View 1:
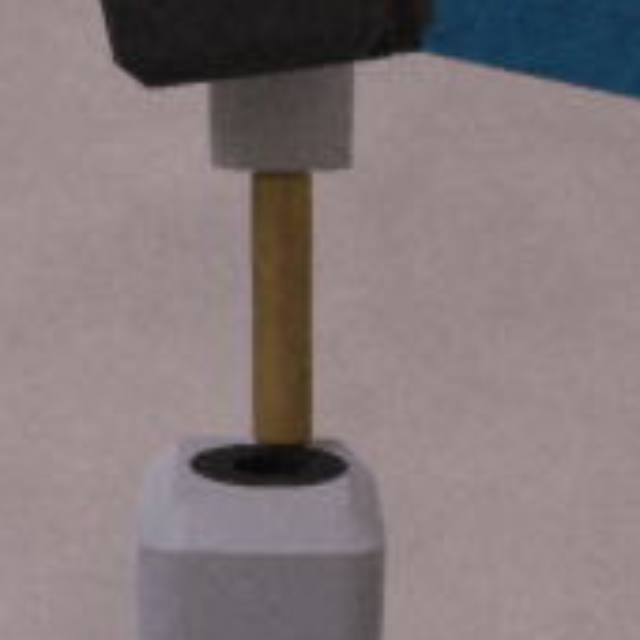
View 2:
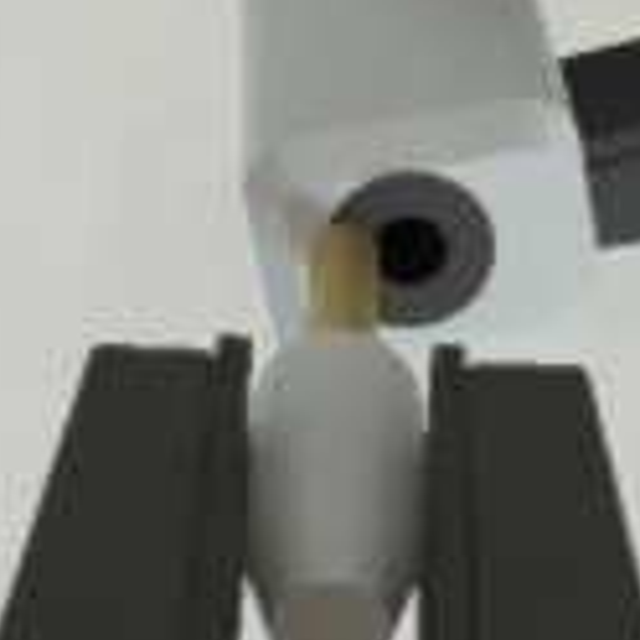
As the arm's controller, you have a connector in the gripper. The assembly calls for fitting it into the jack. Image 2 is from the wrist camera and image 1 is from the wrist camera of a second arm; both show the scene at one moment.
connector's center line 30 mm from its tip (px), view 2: (333, 525)
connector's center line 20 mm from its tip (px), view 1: (281, 132)
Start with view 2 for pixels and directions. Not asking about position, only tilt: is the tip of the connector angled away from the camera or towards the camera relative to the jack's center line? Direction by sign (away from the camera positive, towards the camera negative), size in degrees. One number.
-1
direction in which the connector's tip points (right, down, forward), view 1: [-0.01, 0.92, 0.39]
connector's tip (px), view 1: (282, 446)
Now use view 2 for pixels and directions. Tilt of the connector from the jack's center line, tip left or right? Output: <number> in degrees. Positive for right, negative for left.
3
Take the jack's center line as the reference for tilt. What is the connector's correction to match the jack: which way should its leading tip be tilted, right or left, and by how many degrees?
Left, 3 degrees
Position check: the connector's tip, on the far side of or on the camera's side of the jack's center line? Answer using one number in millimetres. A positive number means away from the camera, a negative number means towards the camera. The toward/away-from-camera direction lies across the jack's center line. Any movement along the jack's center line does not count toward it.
-1
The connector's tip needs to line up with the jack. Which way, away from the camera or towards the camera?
away
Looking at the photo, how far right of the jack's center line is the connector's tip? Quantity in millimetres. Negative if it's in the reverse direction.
-4
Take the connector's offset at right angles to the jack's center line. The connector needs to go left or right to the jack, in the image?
Right
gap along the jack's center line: 0 mm
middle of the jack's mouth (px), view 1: (268, 465)
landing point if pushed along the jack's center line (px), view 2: (342, 247)
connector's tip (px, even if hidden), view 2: (343, 249)
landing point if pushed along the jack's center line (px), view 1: (282, 449)
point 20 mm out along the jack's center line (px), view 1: (272, 147)
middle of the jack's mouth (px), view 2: (409, 250)
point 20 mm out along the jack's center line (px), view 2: (432, 413)
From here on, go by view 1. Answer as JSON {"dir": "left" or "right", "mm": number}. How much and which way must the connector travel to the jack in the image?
{"dir": "left", "mm": 1}
